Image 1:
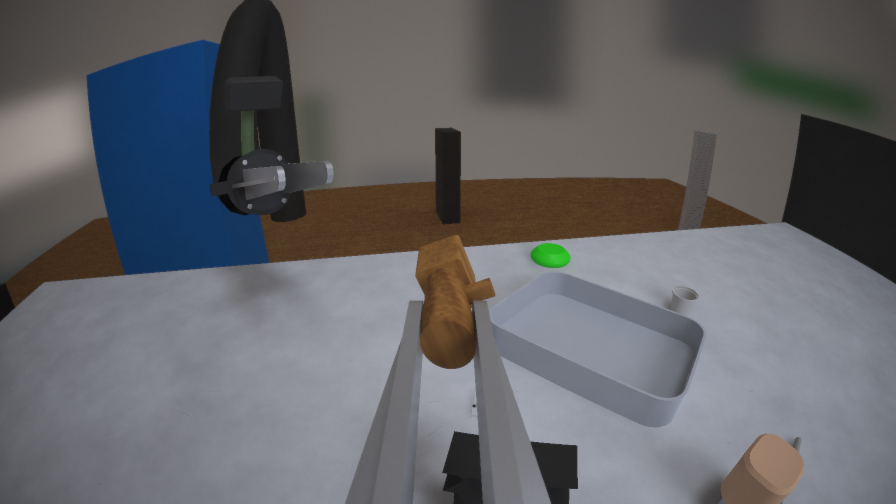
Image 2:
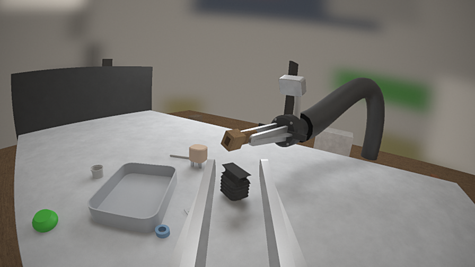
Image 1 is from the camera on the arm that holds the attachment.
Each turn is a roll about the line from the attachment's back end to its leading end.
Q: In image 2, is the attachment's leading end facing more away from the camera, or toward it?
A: Toward
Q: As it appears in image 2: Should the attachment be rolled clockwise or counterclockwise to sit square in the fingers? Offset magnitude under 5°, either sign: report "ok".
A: Counterclockwise
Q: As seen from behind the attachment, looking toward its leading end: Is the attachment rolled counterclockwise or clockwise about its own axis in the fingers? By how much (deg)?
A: Counterclockwise, 21°
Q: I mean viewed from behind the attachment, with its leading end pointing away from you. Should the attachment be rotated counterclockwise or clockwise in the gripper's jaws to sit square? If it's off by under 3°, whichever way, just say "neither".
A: Clockwise
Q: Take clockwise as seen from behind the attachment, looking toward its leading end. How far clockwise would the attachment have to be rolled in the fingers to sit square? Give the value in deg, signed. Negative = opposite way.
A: 21
